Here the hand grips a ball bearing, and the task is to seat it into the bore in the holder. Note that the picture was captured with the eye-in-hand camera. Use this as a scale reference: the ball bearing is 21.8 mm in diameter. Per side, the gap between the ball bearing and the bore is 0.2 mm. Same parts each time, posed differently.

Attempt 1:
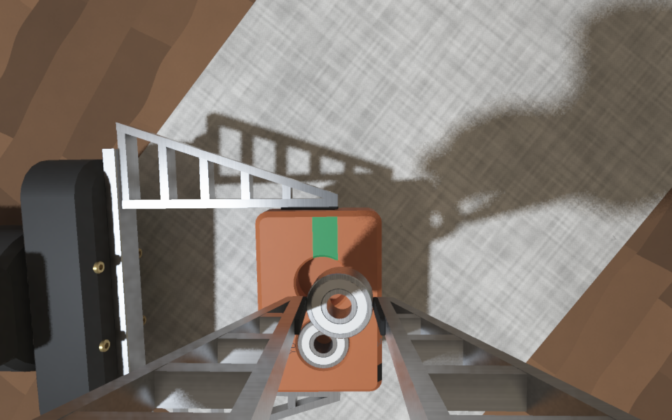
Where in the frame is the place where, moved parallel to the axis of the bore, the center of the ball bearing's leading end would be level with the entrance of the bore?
[341, 277]

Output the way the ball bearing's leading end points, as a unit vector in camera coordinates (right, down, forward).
[0.11, -0.09, 0.99]

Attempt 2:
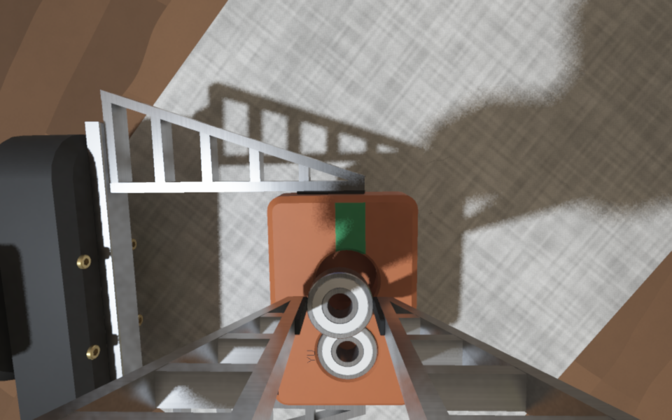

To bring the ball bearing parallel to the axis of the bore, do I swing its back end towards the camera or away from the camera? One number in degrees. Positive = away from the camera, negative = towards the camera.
+6

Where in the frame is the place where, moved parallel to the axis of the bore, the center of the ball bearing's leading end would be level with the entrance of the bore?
[340, 296]

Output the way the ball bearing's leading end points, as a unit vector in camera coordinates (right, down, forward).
[0.01, -0.03, 1.00]
